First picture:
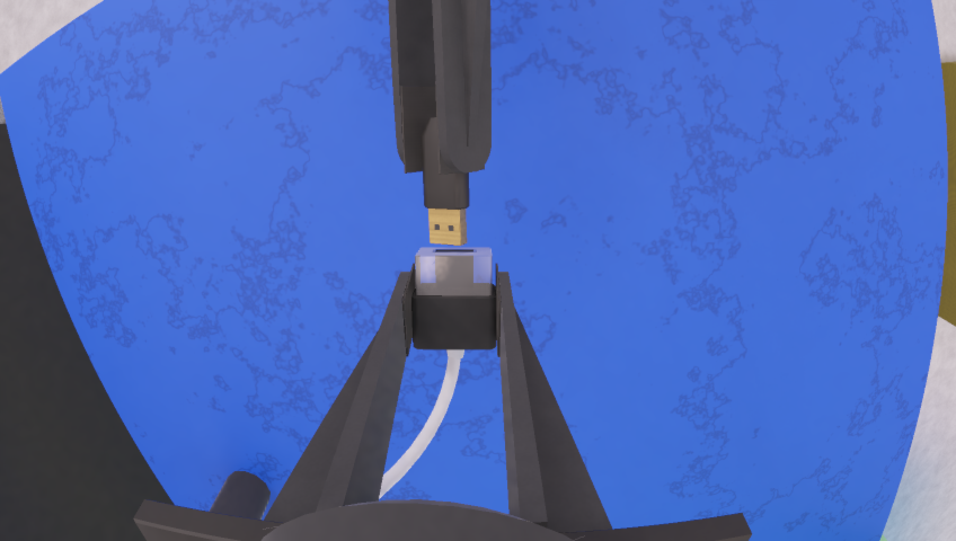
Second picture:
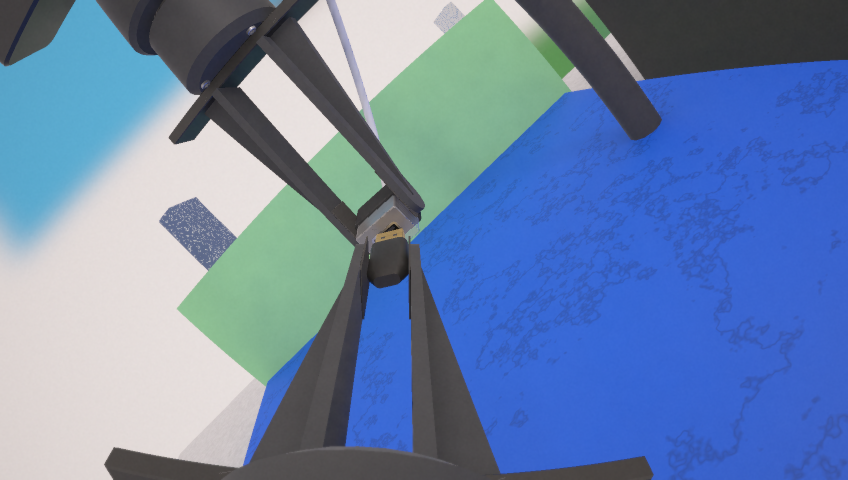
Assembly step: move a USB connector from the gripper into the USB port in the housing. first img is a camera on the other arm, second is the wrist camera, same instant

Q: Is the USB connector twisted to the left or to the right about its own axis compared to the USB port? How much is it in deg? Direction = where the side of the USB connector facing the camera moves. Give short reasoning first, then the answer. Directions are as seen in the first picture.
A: Across its tip, its midline runs from (433, 242) to (464, 244)
Matched to the USB port, that would run from (430, 243) to (466, 242)
So it's rolled about 28° to the left
Final answer: 28° left
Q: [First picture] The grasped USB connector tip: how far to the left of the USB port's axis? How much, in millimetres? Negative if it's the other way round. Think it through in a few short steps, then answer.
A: Tip at (448, 243), USB port at (454, 251)
Gap along the axis ≈ 2.5 mm
Pushed straight in, it lands at (448, 250)
Its miss has a component of 6.0 px to the left
Scale that way ≈ 3.03 px/mm
Offset = 6.0 / 3.03 = 2.0 mm
Final answer: 2.0
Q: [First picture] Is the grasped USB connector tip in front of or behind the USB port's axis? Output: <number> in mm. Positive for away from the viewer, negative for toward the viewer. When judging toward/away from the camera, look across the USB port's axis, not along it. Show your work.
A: The first picture: tip at (448, 243), USB port at (454, 251)
The second picture: tip at (390, 235), USB port at (387, 235)
Let g be the gap along the axis, d the offset away from the first picture's camera, and s the offset to the right in the first picture
s ≈ -2.0 mm
In the first picture it looks 2.5 mm out along the axis: 0.99 g + 0.16 d = 2.5
In the second picture it looks 1.5 mm across the axis (right is positive): 0.75 d - 0.66 s = 1.5
Solving: g = 2.5 mm, d = 0.2 mm
Final answer: 0.2
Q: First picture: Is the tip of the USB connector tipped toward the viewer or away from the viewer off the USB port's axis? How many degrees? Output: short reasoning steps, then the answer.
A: If it were straight, the USB connector would be seen about 82° from end-on
It's seen about 78° from end-on
Its tail end leans 82 - 78 = 4° toward the viewer, so its tip points away from the viewer
Final answer: 4° away
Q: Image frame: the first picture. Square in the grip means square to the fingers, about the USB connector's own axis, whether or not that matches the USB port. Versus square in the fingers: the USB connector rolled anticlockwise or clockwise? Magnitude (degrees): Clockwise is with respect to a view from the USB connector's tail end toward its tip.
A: 15° anticlockwise
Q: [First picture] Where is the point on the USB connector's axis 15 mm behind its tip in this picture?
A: (446, 198)
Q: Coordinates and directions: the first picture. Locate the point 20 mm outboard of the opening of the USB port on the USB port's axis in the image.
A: (454, 190)
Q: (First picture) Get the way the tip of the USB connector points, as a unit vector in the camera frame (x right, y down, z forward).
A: [0.03, 0.96, 0.27]
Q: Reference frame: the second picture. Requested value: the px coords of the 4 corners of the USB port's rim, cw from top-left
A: (373, 240), (393, 223), (401, 230), (381, 247)
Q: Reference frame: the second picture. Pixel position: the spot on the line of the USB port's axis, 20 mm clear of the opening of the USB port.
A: (386, 258)
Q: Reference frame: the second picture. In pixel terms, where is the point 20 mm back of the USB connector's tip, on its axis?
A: (389, 255)
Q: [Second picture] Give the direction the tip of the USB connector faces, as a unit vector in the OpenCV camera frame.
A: [-0.03, -0.40, 0.92]
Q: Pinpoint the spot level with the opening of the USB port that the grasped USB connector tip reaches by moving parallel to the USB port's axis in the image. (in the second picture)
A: (390, 233)
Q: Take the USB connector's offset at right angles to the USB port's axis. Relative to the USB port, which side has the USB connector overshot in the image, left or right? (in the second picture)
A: Right
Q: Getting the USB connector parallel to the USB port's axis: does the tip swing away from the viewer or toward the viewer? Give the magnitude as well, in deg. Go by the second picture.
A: 4° toward
